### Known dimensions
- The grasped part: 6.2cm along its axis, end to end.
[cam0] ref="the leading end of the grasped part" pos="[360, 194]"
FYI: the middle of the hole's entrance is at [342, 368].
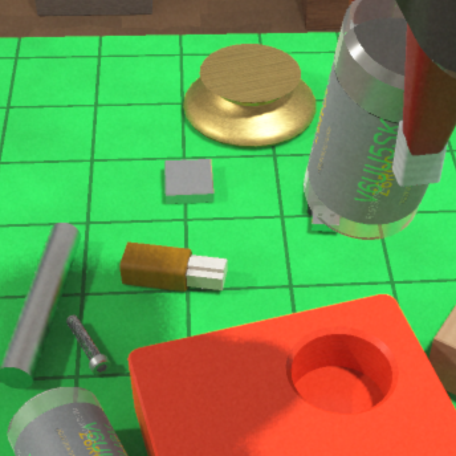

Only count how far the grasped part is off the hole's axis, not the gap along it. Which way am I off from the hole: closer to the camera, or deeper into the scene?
Closer to the camera.
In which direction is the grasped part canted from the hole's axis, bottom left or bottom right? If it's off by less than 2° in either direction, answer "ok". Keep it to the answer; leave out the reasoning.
left
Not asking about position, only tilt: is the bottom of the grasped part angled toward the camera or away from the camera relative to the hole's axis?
away
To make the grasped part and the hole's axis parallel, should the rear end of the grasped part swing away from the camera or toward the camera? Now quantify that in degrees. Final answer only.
away, 12°
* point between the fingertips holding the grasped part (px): [390, 119]
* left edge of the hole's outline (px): [291, 362]
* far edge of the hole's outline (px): [347, 330]
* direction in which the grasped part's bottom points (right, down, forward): [-0.13, 0.46, 0.88]
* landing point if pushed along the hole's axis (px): [337, 378]
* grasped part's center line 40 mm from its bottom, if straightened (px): [375, 71]
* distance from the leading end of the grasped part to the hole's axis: 5 mm
